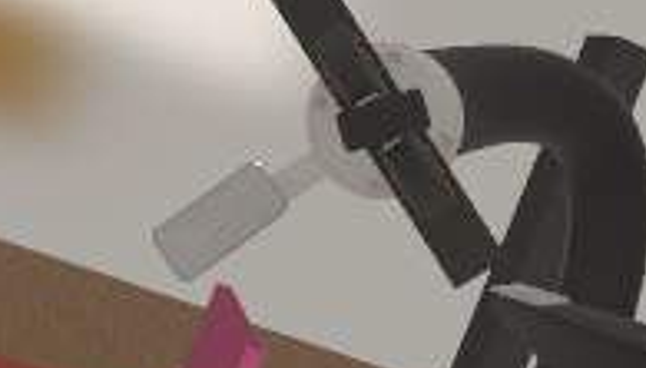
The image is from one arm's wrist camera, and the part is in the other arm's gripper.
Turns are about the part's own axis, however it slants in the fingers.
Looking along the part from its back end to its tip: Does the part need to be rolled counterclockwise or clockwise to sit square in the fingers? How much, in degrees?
15.0° clockwise

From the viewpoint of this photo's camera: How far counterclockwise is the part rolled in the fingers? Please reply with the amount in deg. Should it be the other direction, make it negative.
-15.0

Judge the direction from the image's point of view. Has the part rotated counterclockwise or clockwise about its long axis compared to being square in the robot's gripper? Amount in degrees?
15.0° clockwise
